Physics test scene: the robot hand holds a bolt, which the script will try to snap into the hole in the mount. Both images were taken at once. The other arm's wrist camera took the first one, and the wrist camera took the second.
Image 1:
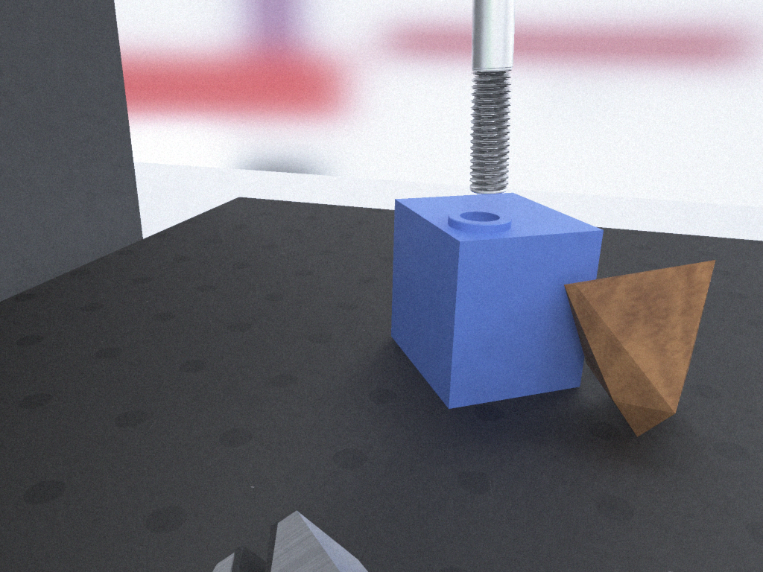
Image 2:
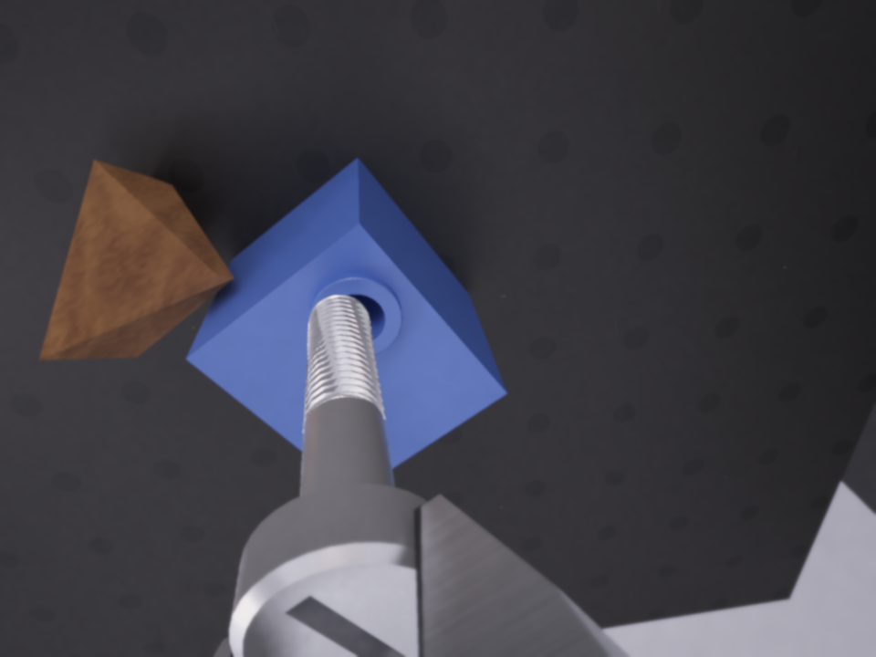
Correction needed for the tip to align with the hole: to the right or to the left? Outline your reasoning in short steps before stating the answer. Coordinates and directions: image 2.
Tip at (339,320), hole at (356,320)
Gap along the axis ≈ 16.3 mm
Pushed straight in, it lands at (340,298)
Its miss has a component of 16.1 px to the left
Scale that way ≈ 2.83 px/mm
Offset = 16.1 / 2.83 = 5.7 mm
Answer: Right
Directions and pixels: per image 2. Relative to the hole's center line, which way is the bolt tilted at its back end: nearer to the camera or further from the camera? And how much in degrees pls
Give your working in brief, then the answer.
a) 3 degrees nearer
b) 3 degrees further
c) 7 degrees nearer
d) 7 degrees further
If it were straight, the bolt would be seen about 29° from end-on
It's seen about 26° from end-on
Its back end leans 29 - 26 = 3° nearer to the camera, so its tip points further from the camera
Answer: a
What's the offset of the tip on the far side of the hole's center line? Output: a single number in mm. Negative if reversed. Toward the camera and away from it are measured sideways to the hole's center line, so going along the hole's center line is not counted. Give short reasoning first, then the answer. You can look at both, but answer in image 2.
Image 2: tip at (339,320), hole at (356,320)
Image 1: tip at (488,190), hole at (479,216)
Let g be the gap along the axis, d the offset away from image 2's camera, and s the offset to the right in image 2
s ≈ -5.7 mm
In image 2 it looks 0.2 mm out along the axis: 0.48 g + 0.88 d + 0.02 s = 0.2
In image 1 it looks 13.5 mm out along the axis: 0.97 g + 0.23 d + 0.06 s = 13.5
Solving: g = 16.3 mm, d = -8.5 mm
Answer: -8.5
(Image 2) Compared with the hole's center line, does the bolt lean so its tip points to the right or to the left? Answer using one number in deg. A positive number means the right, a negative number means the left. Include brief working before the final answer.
Tip at (339,320)
50 mm back along its center line: (343,408)
If it were straight, that would be at (335,415)
The difference has a component of 8.6 px to the right
At about 4.0 px/mm, that's 8.6 / 4.0 = 2.2 mm
Its back end leans asin(2.2 / 50) = 3° that way, so its tip points to the left
Answer: -3
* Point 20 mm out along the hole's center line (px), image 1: (482,179)
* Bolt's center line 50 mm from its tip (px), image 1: (491,87)
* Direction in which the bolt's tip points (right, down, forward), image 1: [0.04, 0.93, 0.37]
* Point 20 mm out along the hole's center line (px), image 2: (356,349)
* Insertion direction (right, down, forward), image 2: [-0.13, -0.51, 0.85]
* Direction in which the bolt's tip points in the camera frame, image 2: [-0.18, -0.47, 0.87]
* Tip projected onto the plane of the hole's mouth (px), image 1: (486,221)
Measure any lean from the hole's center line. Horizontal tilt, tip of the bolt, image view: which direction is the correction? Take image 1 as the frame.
Left
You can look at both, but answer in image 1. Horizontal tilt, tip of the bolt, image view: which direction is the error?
Right
